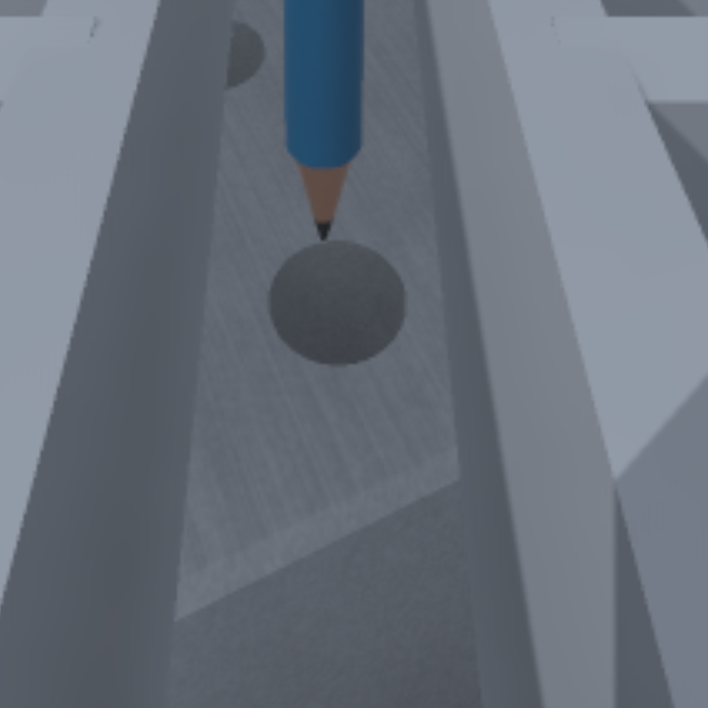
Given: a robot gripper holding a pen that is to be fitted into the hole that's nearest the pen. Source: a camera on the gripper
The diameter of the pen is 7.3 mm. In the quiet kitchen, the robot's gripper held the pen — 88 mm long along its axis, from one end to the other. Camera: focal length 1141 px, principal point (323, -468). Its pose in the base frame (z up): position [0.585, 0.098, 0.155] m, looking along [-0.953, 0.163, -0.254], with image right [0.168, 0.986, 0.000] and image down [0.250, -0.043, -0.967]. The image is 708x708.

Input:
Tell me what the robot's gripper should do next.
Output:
It's lined up and straight, so slide it straight in.
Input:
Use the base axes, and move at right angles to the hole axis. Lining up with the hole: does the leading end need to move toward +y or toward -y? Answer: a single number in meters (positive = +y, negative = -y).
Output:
0.0010
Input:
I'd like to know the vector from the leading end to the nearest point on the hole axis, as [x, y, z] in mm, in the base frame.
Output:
[1.8, 1.0, 0.0]
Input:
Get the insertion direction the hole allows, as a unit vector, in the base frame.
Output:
[0.00, 0.00, -1.00]
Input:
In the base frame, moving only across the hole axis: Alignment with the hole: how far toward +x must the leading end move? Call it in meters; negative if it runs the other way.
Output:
0.0018
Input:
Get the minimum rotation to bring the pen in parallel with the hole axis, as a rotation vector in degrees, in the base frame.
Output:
[0, 0, 0]
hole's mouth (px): (337, 299)
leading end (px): (323, 237)
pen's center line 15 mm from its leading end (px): (323, 107)
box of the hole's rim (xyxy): [268, 240, 406, 365]
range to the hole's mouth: 13.3 cm
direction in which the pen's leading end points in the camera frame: [0.00, 0.97, 0.26]
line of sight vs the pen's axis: 43 degrees
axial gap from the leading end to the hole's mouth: 0.0058 m
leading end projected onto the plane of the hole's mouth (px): (323, 285)
